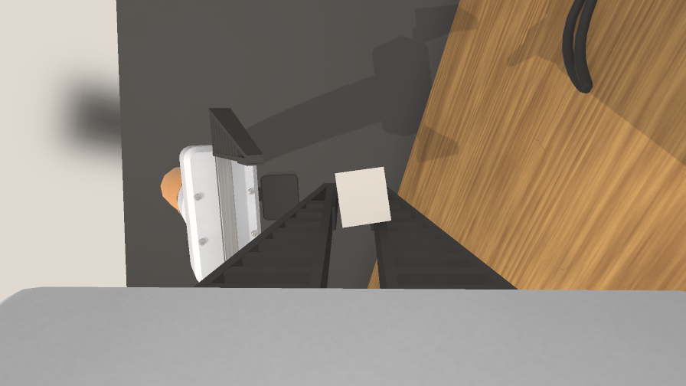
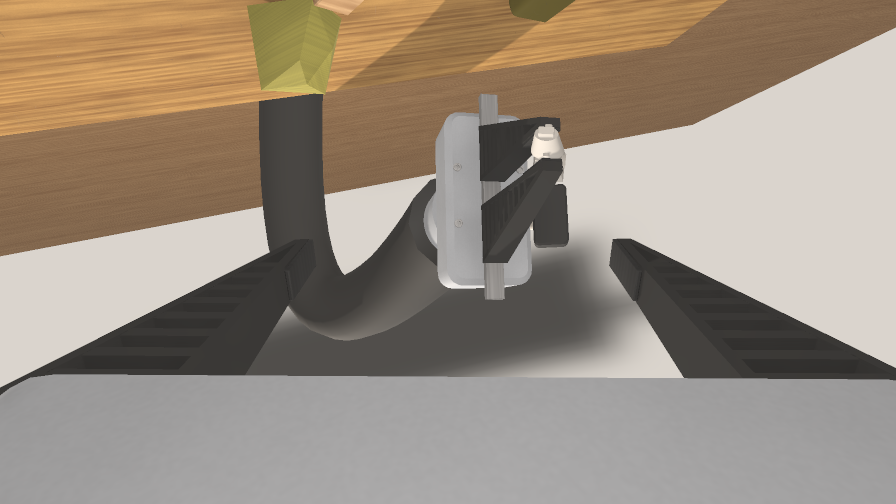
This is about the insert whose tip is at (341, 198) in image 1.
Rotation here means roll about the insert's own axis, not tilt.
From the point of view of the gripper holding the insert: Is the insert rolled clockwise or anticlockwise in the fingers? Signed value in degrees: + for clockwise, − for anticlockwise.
-8
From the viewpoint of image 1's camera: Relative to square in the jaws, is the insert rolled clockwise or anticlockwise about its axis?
Anticlockwise
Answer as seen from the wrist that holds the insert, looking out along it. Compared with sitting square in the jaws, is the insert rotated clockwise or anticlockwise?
Anticlockwise
